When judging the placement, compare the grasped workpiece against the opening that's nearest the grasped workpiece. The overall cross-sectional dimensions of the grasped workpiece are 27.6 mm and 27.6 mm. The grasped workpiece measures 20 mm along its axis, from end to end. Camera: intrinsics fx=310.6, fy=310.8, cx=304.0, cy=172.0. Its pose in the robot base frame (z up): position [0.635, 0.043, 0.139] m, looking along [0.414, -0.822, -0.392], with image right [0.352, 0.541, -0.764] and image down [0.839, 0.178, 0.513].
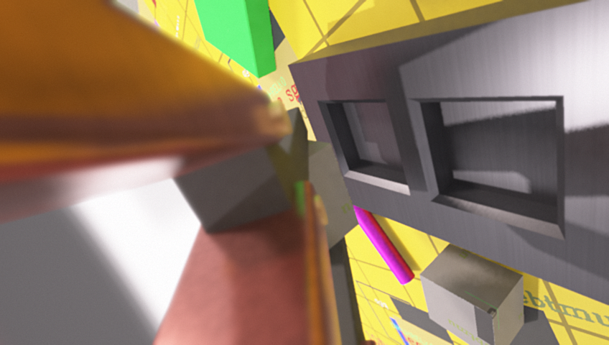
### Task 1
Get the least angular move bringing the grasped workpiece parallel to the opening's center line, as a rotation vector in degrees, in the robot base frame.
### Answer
[0, 0, 0]
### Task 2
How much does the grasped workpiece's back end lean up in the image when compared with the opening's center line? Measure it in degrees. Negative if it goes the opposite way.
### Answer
0
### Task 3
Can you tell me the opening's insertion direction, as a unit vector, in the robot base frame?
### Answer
[0.00, 0.00, -1.00]
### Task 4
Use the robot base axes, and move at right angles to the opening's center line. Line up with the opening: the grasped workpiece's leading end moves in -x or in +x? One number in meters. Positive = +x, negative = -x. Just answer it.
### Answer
-0.0005
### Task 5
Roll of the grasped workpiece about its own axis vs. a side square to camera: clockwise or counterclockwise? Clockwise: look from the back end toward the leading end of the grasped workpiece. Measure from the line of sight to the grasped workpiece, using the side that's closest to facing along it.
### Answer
clockwise
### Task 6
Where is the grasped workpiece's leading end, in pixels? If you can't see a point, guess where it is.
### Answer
(318, 176)
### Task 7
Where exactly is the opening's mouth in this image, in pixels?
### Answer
(360, 144)
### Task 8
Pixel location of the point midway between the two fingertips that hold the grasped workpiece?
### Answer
(304, 176)
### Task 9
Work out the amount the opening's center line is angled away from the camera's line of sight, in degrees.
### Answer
56°
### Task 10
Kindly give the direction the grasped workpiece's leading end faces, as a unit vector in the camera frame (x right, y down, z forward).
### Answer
[0.76, -0.51, 0.39]
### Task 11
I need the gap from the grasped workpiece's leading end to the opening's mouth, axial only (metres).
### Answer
0.0202 m
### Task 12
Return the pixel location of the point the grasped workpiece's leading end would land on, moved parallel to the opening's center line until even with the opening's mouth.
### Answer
(361, 146)
